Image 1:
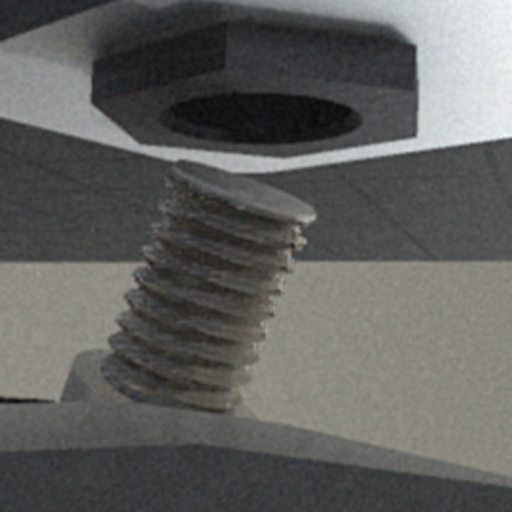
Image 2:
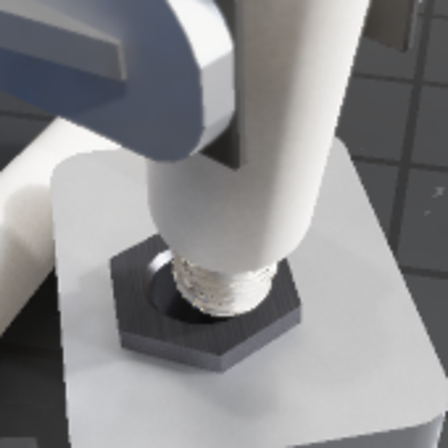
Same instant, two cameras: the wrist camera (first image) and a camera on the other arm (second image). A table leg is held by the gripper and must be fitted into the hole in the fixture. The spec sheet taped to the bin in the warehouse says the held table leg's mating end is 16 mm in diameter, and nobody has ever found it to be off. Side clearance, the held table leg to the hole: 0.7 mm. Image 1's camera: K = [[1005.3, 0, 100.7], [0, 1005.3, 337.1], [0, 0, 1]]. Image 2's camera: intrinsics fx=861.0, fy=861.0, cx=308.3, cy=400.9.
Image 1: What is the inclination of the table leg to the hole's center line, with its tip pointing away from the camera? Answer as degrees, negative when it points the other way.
-17

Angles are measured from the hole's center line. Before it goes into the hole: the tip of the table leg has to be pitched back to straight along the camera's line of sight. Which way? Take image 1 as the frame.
Away from the lens

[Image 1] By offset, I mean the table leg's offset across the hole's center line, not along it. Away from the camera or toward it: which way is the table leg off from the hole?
away

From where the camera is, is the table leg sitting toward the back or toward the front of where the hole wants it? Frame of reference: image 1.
back

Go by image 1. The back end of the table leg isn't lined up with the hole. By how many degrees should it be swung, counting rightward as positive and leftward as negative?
+18°
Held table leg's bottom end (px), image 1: [245, 184]
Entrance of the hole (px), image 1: [259, 121]
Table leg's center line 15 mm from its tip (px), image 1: [194, 318]
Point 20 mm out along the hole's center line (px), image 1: [249, 327]
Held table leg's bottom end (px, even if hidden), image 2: [223, 270]
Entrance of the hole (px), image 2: [203, 281]
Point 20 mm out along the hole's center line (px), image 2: [195, 178]
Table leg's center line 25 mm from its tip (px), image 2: [231, 191]
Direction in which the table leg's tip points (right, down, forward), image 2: [-0.14, 0.26, 0.96]
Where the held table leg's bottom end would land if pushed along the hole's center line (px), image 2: [225, 295]
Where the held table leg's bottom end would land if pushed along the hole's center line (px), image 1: [247, 132]

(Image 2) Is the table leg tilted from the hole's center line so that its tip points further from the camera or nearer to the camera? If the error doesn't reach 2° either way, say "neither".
Further

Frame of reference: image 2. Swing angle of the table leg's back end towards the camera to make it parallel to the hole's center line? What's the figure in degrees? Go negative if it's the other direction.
-25

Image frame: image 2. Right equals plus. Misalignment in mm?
3.3 mm
